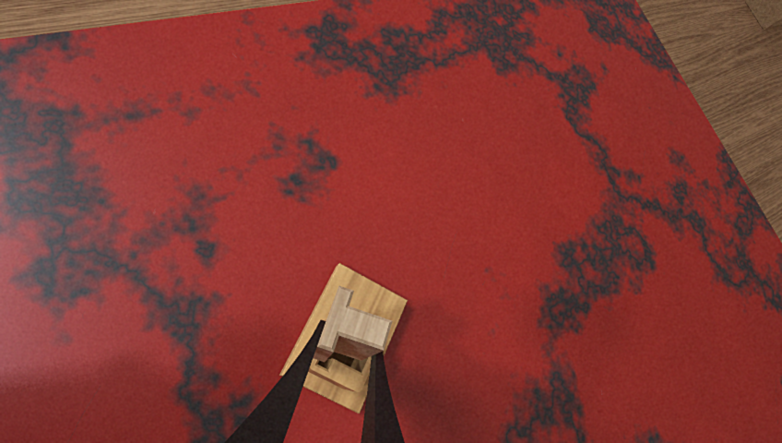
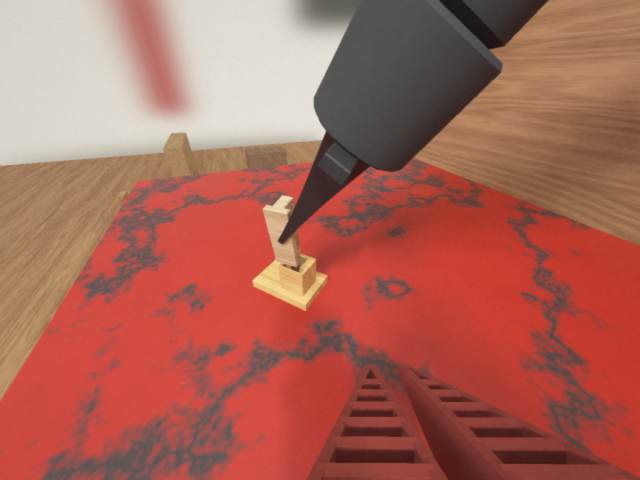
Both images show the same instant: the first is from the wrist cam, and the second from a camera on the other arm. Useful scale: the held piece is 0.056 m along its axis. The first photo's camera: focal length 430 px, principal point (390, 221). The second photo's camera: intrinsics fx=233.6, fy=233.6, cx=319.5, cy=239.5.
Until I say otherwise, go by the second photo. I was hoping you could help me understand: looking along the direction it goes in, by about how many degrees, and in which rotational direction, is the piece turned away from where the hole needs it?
7° counterclockwise

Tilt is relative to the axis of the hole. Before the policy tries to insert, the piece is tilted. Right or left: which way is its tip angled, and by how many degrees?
Right, 5 degrees

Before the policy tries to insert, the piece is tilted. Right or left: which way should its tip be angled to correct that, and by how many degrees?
Left, 5 degrees

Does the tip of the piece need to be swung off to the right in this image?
No.

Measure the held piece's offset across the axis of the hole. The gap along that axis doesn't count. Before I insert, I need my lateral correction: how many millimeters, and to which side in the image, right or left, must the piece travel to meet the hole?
4.7 mm, right

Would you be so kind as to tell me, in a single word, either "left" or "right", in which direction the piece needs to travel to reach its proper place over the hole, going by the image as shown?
right

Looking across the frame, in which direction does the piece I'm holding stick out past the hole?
To the left.

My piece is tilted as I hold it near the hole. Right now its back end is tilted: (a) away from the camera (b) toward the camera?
b

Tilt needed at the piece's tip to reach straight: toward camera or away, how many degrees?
Toward, 8°

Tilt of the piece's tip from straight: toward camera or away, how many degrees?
Away, 8°

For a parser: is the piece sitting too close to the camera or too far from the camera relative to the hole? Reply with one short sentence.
It is too close to the camera.
